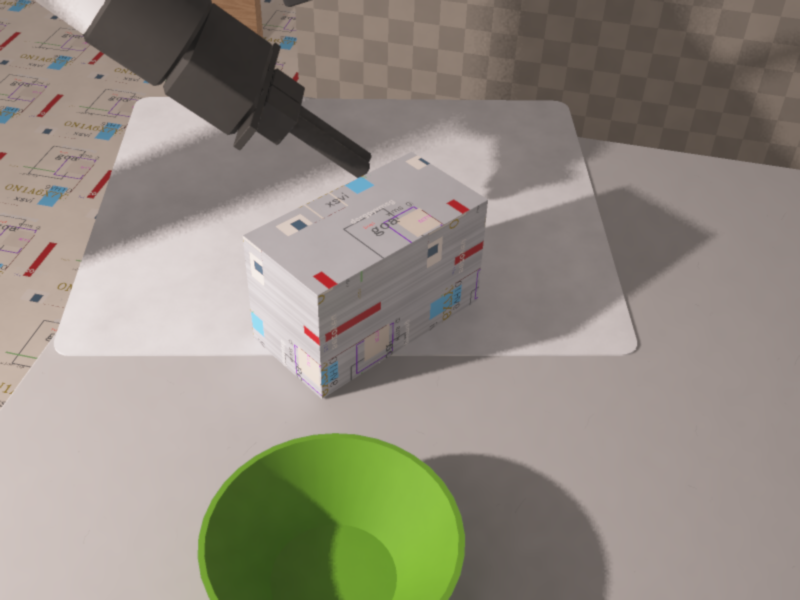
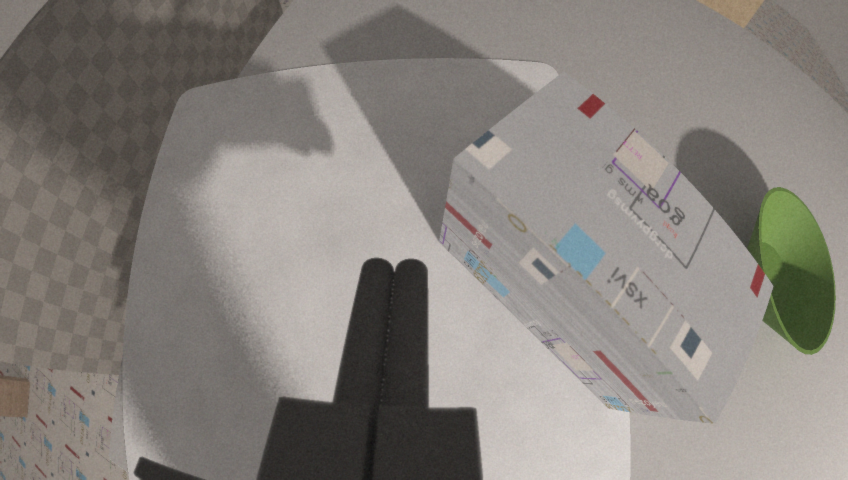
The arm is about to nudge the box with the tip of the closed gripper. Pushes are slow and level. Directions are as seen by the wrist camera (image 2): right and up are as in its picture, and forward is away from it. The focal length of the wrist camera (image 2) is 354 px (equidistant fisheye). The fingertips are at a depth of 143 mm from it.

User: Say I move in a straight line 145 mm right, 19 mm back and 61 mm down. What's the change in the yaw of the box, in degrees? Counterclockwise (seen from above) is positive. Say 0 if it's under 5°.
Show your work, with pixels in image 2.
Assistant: The push goes from (394, 270) to (698, 391).
In image 2, it goes mostly right.
The center of mass is at (601, 263). Projected to the push's height, it's at (617, 253).
The push's line passes below the center of mass.
Pushing right, below the center of mass, turns it counterclockwise.
Answer: 13

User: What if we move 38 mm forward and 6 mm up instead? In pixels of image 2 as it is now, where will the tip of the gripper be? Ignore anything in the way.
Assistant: (400, 252)

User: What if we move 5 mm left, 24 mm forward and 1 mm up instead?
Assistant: (387, 264)

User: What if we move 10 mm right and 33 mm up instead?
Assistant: (420, 189)

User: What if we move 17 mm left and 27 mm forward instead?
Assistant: (365, 265)

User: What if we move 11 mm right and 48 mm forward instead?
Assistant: (422, 262)

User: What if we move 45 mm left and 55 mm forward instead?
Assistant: (326, 261)

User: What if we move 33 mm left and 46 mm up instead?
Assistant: (318, 161)
